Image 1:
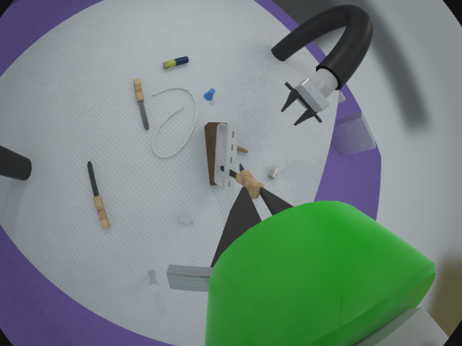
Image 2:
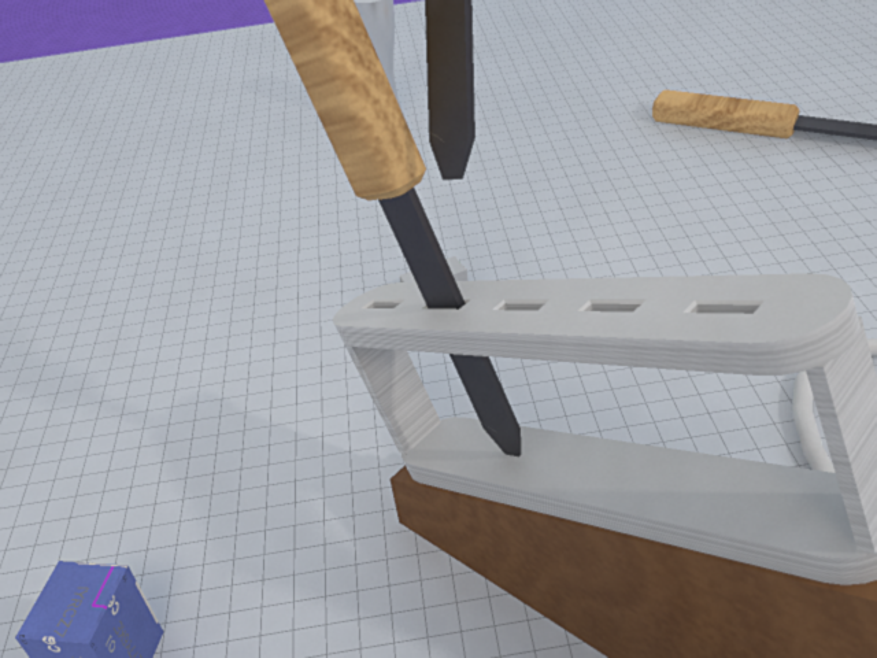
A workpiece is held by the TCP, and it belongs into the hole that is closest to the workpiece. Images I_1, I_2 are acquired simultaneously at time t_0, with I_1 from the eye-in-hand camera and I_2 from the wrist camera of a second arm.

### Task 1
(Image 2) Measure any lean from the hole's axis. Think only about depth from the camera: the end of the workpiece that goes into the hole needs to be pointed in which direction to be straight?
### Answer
Away from the camera
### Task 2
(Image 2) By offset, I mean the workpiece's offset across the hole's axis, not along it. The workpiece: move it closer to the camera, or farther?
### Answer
Closer
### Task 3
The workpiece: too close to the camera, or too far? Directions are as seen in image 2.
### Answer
Too far
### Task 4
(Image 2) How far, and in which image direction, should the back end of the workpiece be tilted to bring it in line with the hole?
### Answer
21° to the left
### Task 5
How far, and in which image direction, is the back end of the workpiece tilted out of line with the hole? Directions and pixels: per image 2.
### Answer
21° to the right
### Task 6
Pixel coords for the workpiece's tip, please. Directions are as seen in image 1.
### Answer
(239, 166)
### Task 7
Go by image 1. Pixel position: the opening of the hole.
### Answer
(231, 160)
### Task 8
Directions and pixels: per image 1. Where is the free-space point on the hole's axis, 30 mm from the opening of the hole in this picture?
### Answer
(239, 163)
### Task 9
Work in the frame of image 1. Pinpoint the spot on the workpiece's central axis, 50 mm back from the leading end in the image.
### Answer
(243, 172)
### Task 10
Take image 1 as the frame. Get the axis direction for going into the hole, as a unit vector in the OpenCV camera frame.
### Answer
[-0.47, -0.26, 0.84]
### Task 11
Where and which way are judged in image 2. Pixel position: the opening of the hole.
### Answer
(520, 304)
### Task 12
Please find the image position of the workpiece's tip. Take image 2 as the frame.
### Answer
(452, 179)
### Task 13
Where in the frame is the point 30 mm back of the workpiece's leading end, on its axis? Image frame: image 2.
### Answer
(448, 26)
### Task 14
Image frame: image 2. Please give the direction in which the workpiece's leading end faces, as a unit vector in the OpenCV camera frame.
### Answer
[0.03, 0.99, 0.11]
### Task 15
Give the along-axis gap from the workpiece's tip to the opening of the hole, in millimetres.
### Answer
29.8 mm
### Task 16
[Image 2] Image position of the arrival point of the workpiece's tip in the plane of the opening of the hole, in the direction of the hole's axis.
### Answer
(506, 305)
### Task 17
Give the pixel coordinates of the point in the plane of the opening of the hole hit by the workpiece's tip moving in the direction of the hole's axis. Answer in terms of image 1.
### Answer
(231, 162)
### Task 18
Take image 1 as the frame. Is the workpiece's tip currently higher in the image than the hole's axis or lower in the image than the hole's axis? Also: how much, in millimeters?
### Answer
lower, 3.5 mm
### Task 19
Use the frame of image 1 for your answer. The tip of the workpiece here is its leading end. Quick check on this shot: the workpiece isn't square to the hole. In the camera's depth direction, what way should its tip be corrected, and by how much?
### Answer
Toward the camera, 26°
